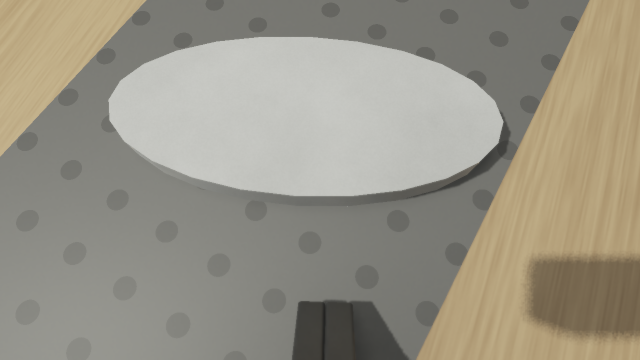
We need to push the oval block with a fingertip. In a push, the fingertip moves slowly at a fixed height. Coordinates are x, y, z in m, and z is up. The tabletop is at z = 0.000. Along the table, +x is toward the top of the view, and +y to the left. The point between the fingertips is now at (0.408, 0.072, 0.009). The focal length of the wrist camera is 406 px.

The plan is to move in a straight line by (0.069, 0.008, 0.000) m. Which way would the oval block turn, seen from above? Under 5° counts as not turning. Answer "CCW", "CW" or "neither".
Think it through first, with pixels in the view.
The push goes from (325, 316) to (306, 147).
In the view, it goes mostly up.
The center of mass is at (303, 118).
The push's line passes through the center of mass.
Pushing up, through the center of mass, slides it with almost no turn.
Answer: neither

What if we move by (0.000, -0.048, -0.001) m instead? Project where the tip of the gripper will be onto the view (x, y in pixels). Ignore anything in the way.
(452, 316)

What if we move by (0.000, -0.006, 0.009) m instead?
(342, 316)
